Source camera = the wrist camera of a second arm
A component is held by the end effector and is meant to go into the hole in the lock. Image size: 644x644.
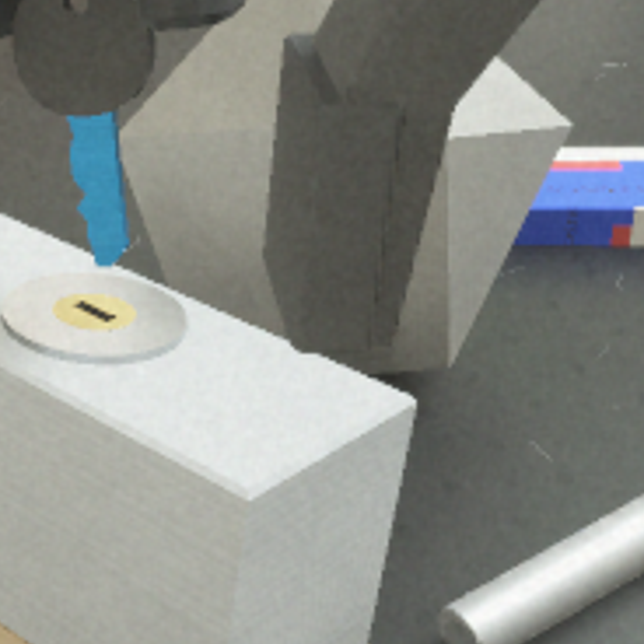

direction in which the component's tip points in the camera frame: [0.11, 0.95, 0.30]
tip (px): [105, 266]
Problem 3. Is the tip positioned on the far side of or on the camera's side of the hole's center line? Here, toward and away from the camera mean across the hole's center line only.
camera's side
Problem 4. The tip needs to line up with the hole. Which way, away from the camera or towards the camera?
away
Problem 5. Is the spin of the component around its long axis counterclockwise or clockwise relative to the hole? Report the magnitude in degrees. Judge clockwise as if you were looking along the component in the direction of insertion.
Hard to tell from this view: probably between 4.0° counterclockwise and 38.0° counterclockwise. A closer look or another angle would help.
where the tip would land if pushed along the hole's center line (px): [100, 321]
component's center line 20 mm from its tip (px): [92, 140]
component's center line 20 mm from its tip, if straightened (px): [115, 145]
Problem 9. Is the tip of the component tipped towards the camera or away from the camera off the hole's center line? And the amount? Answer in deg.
9.4° towards
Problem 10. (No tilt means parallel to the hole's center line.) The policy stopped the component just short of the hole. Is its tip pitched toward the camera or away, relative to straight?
Its tip is pitched toward the camera.
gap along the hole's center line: 9.9 mm
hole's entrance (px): [94, 311]
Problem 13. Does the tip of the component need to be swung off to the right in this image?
No.
